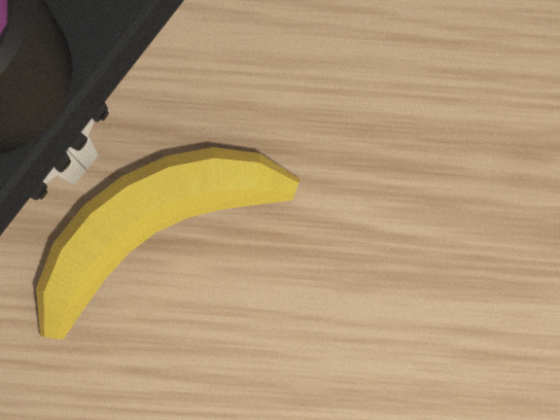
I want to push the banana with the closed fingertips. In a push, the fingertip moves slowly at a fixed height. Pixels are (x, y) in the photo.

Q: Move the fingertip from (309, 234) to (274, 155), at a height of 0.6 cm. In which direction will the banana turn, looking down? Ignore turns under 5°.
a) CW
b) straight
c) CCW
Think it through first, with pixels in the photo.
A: In the photo, it goes mostly up.
The center of mass is at (147, 217).
The push's line passes right of the center of mass.
Pushing up, right of the center of mass, turns it counterclockwise.
Answer: c
